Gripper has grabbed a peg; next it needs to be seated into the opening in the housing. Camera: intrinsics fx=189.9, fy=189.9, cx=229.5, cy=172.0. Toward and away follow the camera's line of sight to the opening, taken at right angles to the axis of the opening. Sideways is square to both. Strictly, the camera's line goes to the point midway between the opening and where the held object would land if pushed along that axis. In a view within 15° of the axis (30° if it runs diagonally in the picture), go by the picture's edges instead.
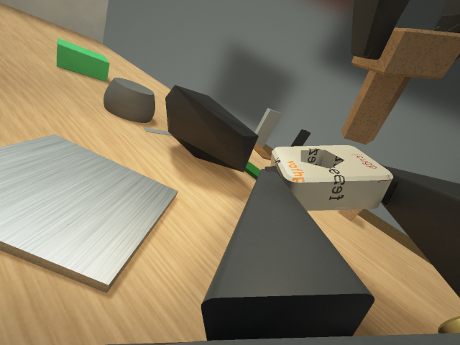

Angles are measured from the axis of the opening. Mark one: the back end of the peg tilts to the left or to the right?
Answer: right
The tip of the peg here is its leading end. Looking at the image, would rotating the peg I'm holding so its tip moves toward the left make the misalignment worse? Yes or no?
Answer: Yes
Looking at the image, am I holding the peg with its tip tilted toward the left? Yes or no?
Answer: Yes
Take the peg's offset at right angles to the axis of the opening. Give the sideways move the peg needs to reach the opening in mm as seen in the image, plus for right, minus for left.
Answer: -12.9 mm
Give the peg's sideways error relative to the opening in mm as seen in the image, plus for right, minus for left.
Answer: +12.9 mm
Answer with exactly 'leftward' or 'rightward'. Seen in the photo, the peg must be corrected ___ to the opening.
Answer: leftward
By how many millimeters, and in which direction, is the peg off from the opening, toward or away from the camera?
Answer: 33.3 mm away from the camera
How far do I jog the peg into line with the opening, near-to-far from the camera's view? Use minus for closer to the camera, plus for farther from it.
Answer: -33.3 mm
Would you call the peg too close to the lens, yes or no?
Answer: No
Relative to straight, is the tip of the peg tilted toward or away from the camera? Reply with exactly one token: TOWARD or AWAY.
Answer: AWAY
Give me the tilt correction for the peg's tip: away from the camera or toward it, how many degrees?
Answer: Toward the camera, 2°
